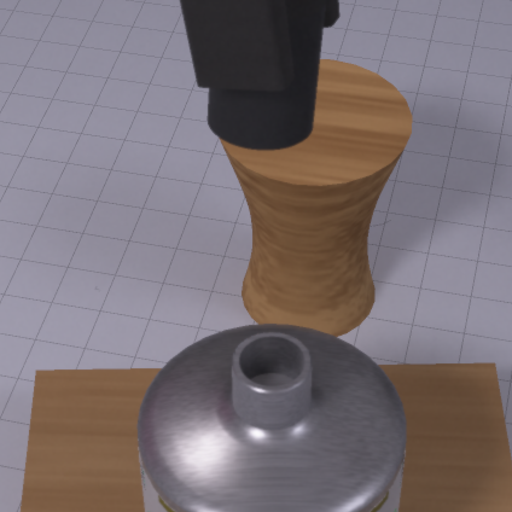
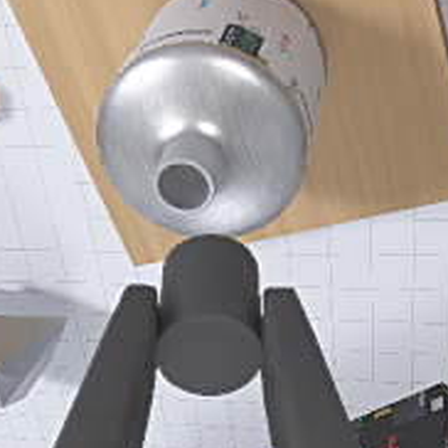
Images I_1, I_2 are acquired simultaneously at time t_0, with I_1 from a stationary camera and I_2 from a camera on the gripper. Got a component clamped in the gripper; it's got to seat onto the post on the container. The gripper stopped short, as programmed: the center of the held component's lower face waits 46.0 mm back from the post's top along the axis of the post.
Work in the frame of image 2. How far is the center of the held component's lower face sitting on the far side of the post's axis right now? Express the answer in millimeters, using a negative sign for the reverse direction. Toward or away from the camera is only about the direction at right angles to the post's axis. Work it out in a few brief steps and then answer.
Image 2: leading end at (210, 273), post at (183, 186)
Image 1: leading end at (260, 123), post at (271, 361)
Let g be the gap along the axis, d the offset away from image 2's camera, and s the offset to the right in image 2
s ≈ 12.5 mm
In image 2 it looks 13.6 mm out along the axis: 0.54 g + 0.84 d - 0.04 s = 13.6
In image 1 it looks 43.3 mm out along the axis: 0.65 g - 0.46 d + 0.6 s = 43.3
Solving: g = 46.0 mm, d = -12.8 mm
Answer: -12.8

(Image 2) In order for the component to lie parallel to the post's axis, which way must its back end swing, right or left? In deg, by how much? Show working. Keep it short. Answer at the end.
Leading end at (210, 273)
20 mm back along its center line: (209, 337)
If it were straight, that would be at (189, 335)
The difference has a component of 19.1 px right
At about 5.45 px/mm, that's 19.1 / 5.45 = 3.5 mm
Its back end leans asin(3.5 / 20) = 10° that way, so its leading end points left
Answer: left, 10°
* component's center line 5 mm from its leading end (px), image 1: (262, 99)
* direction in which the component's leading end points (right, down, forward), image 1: [-0.05, 0.78, 0.62]
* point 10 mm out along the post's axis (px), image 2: (174, 207)
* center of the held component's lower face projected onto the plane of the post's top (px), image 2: (247, 163)
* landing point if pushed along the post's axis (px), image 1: (260, 296)
